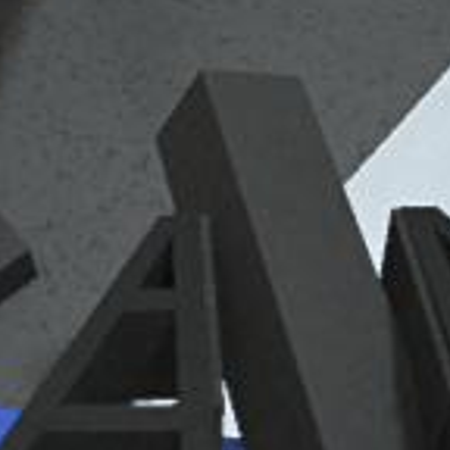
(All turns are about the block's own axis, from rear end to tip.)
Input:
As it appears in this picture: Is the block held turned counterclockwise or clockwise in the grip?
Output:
Clockwise
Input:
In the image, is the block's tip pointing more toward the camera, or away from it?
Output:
Away
